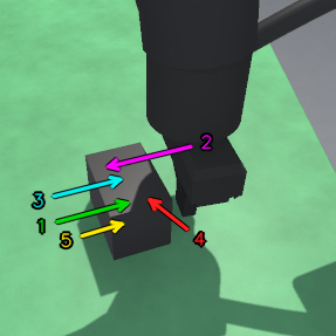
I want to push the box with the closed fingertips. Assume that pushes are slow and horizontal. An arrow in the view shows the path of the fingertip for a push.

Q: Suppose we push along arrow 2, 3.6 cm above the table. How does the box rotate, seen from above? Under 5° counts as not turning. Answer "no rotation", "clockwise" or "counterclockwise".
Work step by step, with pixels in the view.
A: The push goes from [190, 146] to [108, 166].
In the view, it goes mostly left.
The center of mass is at [127, 199]. Projected to the push's height, it's at [127, 187].
The push's line passes above the center of mass.
Pushing left, above the center of mass, turns it counterclockwise.
Answer: counterclockwise
